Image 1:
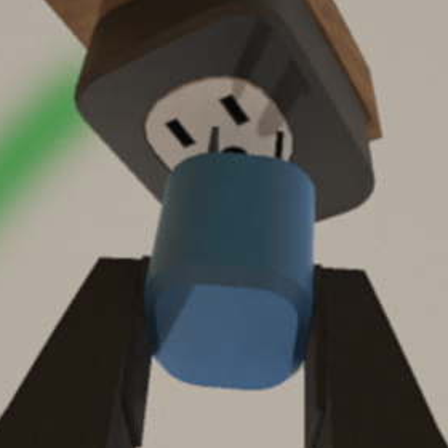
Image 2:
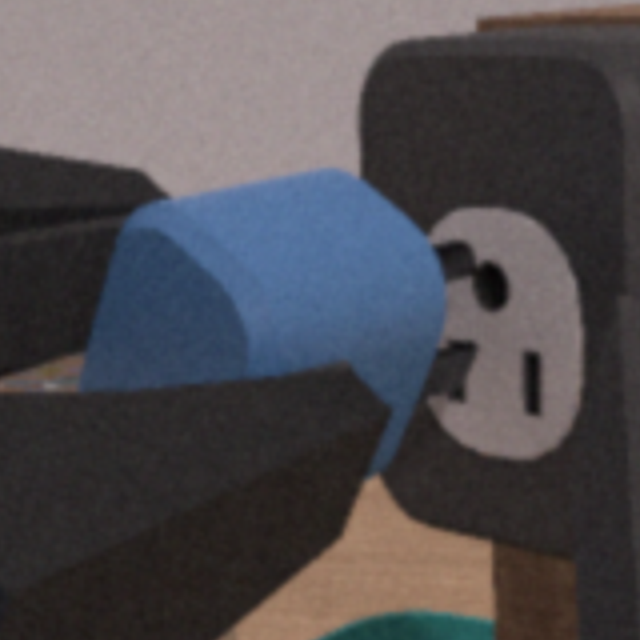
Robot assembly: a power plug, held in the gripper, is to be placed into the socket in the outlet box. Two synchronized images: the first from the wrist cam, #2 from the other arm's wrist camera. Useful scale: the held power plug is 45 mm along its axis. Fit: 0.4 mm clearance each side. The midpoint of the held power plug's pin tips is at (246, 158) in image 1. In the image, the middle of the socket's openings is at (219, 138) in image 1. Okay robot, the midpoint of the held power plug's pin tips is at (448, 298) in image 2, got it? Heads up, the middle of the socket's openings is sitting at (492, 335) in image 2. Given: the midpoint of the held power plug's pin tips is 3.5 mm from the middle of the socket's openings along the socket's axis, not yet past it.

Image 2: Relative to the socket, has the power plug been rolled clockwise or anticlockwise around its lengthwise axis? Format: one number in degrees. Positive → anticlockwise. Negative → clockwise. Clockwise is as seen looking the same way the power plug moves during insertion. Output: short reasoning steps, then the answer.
Across its tip, its midline runs from (409, 265) to (488, 332)
Matched to the socket, that would run from (405, 293) to (492, 303)
So it's rolled about 30° clockwise
=> -30

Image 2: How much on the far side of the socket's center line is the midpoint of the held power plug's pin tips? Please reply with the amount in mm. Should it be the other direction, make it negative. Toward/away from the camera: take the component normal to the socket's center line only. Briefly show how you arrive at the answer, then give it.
Image 2: tip at (448, 298), socket at (492, 335)
Image 1: tip at (246, 158), socket at (219, 138)
Let g be the gap along the axis, d the offset away from image 2's camera, and s the offset downward in image 2
s ≈ -5.4 mm
In image 2 it looks 4.2 mm out along the axis: 0.71 g + 0.7 d + 0.01 s = 4.2
In image 1 it looks 3.7 mm out along the axis: 0.65 g - 0.55 d - 0.52 s = 3.7
Solving: g = 3.5 mm, d = 2.5 mm
=> +2.5

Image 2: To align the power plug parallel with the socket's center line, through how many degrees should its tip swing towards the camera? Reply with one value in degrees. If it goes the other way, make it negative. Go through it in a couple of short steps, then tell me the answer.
If it were straight, the power plug would be seen about 46° from end-on
It's seen about 44° from end-on
Its back end leans 46 - 44 = 2° nearer to the camera, so its tip points further from the camera
=> +2

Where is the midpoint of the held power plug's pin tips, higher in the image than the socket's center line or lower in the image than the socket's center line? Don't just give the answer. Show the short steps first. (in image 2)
Tip at (448, 298), socket at (492, 335)
Gap along the axis ≈ 3.5 mm
Pushed straight in, it lands at (468, 294)
Its miss has a component of 45.2 px toward the top of the picture
Scale that way ≈ 8.33 px/mm
Offset = 45.2 / 8.33 = 5.4 mm
=> higher

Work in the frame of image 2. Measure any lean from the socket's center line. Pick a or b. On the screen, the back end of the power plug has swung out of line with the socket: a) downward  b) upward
a

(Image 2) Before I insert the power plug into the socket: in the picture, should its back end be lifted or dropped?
Lifted
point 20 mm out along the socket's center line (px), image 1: (215, 208)
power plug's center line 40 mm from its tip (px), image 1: (228, 316)
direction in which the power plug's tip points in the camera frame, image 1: [0.06, -0.83, 0.55]
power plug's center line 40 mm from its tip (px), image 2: (197, 367)
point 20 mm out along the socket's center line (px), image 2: (369, 362)
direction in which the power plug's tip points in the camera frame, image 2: [0.71, -0.26, 0.65]
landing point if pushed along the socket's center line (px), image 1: (246, 146)
